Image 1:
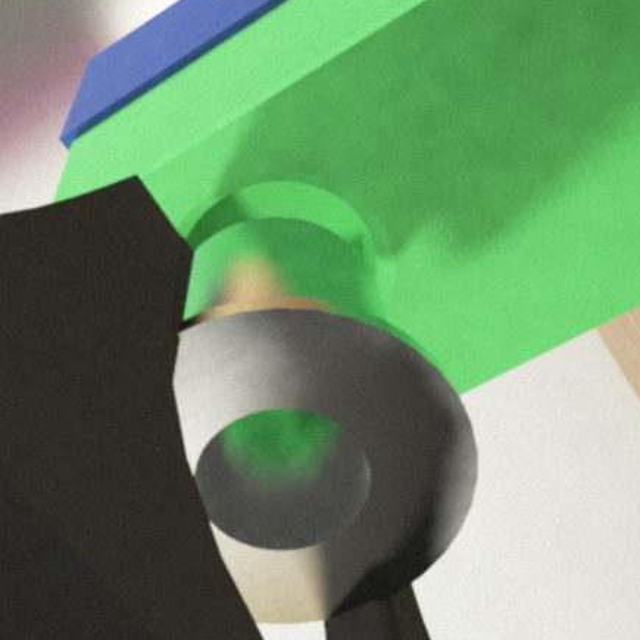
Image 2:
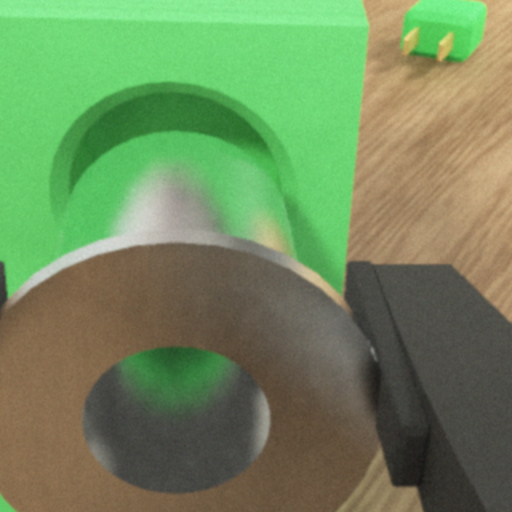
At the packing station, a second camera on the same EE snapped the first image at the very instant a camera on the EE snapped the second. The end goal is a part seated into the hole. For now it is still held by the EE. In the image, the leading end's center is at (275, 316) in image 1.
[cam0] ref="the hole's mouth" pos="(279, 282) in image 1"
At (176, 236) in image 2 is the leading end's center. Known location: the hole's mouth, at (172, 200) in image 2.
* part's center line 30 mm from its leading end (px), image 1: (281, 476)
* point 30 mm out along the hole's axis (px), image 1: (304, 434)
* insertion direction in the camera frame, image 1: [-0.06, -0.54, 0.84]
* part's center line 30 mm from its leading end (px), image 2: (176, 415)
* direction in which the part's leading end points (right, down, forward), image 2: [0.00, -0.47, 0.88]
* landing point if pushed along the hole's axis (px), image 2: (183, 196)
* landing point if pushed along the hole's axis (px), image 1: (269, 276)

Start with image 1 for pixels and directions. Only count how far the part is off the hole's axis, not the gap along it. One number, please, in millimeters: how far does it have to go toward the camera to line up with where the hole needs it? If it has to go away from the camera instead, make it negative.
-1.0 mm

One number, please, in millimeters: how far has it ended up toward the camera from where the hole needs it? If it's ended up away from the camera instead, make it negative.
+1.0 mm

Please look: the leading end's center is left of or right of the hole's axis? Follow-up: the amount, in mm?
left, 1.1 mm

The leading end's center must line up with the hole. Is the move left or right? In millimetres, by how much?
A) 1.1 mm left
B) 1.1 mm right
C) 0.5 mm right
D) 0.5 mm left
B

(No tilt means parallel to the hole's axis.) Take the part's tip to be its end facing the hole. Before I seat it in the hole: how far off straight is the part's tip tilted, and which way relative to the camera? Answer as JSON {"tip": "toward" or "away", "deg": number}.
{"tip": "away", "deg": 5}

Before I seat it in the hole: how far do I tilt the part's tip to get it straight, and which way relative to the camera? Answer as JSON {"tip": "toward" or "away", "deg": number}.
{"tip": "toward", "deg": 5}

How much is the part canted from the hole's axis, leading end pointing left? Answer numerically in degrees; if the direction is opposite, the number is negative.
-3

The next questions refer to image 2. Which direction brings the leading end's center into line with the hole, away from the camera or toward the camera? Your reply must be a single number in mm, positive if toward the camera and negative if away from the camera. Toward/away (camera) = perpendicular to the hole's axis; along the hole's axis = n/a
-0.8

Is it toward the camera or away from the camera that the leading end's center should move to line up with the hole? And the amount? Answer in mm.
away, 0.8 mm
